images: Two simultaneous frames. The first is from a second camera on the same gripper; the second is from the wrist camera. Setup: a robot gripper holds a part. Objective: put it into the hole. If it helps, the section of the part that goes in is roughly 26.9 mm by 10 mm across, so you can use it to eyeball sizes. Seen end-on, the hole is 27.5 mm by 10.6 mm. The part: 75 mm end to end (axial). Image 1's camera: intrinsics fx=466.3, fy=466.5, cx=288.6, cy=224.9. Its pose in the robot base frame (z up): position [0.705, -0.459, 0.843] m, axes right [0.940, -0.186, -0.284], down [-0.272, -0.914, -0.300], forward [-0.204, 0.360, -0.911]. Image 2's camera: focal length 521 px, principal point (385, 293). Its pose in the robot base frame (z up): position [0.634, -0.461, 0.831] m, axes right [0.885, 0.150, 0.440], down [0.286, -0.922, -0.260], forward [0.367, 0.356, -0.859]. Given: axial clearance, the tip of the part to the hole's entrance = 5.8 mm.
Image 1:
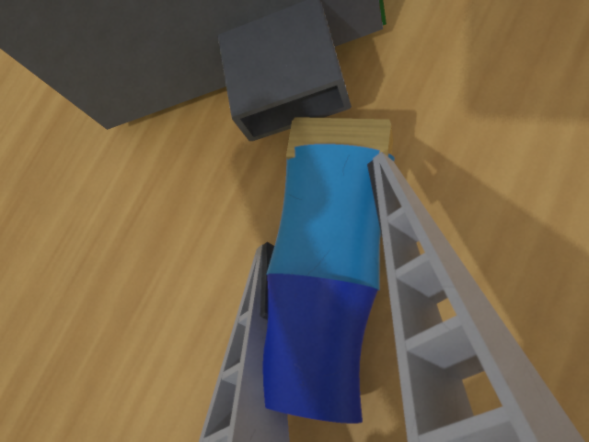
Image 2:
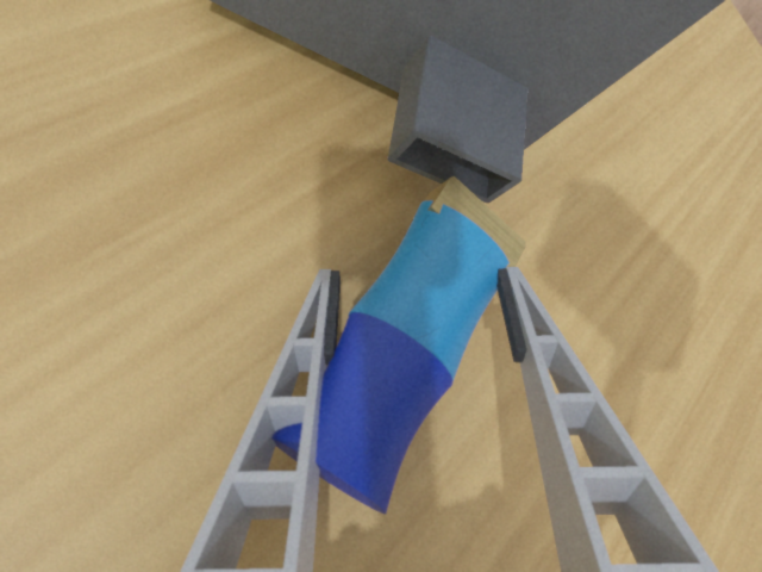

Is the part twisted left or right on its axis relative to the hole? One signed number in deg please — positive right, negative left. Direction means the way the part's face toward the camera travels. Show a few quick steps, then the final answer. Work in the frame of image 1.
Across its tip, its midline runs from (299, 124) to (390, 127)
Matched to the hole, that would run from (299, 125) to (390, 127)
So it's rolled about 1° right
=> 1

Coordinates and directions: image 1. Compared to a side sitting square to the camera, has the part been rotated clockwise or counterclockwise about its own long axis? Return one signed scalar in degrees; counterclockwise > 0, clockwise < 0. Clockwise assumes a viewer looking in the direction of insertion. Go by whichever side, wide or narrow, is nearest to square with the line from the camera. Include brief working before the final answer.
Across its tip, its midline runs from (299, 124) to (390, 127)
Square to the camera, that would run from (298, 120) to (389, 131)
So it's rolled about 13° counterclockwise
=> 13

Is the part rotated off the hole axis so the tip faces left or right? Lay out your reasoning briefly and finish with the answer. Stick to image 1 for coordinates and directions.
Tip at (343, 126)
50 mm back along its center line: (317, 306)
If it were straight, that would be at (391, 301)
The difference has a component of 72.9 px left
At about 4.07 px/mm, that's 72.9 / 4.07 = 17.9 mm
Its tail end leans asin(17.9 / 50) = 21° that way, so its tip points right
=> Right

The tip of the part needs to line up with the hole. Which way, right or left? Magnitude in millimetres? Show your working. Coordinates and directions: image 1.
Tip at (343, 126), hole at (292, 112)
Gap along the axis ≈ 5.8 mm
Pushed straight in, it lands at (338, 108)
Its miss has a component of 45.6 px right
Scale that way ≈ 3.6 px/mm
Offset = 45.6 / 3.6 = 12.7 mm
=> 12.7 mm left

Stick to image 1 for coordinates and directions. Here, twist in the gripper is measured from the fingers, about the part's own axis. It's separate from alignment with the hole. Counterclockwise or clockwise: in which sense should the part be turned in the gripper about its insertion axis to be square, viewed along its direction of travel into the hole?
Counterclockwise

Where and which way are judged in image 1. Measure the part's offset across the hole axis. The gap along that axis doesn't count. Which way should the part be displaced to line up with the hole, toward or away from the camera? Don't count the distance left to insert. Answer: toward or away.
toward

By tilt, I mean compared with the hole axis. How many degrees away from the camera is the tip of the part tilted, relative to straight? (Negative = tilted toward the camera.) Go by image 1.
-5°

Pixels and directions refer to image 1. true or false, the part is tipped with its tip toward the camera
true
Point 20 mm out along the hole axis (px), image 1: (307, 176)
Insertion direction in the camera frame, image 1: [-0.19, -0.91, 0.36]
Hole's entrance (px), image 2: (454, 170)
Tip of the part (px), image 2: (479, 215)
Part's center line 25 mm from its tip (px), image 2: (437, 288)
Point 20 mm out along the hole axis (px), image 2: (445, 241)
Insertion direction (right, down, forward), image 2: [0.15, -0.92, 0.36]
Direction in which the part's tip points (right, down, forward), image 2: [0.49, -0.77, 0.42]
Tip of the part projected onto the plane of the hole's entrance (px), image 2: (481, 196)
